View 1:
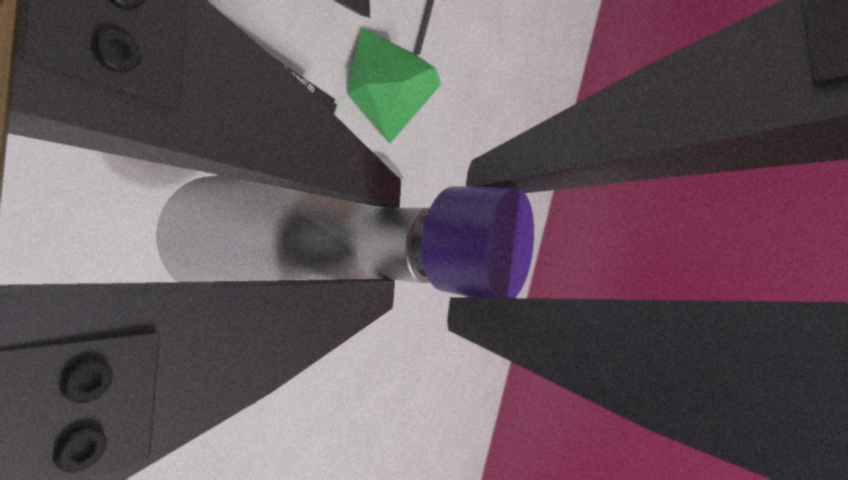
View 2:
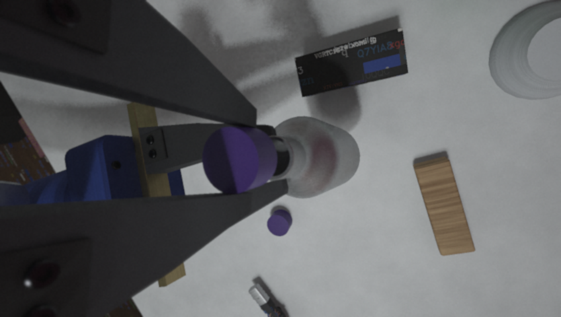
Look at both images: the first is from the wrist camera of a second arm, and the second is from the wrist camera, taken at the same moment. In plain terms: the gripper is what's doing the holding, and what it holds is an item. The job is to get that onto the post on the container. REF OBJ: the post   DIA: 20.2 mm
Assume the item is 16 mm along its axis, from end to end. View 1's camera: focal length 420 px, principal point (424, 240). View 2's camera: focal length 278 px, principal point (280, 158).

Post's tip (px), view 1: (429, 245)
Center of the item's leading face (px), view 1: (451, 239)
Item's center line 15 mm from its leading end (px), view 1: (509, 245)
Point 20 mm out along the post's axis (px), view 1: (499, 248)
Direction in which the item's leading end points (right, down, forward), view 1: [-0.82, -0.10, 0.57]
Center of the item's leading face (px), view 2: (250, 157)
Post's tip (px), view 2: (273, 157)
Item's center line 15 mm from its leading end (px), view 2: (230, 160)
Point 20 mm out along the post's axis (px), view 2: (250, 158)
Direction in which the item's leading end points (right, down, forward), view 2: [0.41, -0.08, 0.91]
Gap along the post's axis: 10 mm
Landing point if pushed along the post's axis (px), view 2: (261, 157)
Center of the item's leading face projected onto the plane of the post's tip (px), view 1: (417, 238)
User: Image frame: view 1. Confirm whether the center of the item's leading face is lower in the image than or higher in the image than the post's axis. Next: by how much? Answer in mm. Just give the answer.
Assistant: Higher, 2 mm
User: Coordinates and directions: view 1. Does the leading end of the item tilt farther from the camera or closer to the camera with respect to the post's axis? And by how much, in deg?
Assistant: Farther, 1°
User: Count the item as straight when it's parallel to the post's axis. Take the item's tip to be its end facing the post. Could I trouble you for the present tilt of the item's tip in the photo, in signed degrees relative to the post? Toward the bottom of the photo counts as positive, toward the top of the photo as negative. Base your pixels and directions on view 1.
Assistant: -4°
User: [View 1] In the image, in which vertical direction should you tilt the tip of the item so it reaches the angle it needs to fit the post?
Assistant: Down
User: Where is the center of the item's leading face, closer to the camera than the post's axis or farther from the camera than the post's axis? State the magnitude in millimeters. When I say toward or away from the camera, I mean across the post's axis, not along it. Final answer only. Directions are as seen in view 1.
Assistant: Closer, 6 mm
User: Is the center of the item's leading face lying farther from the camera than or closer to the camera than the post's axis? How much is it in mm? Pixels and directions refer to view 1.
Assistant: Closer, 6 mm
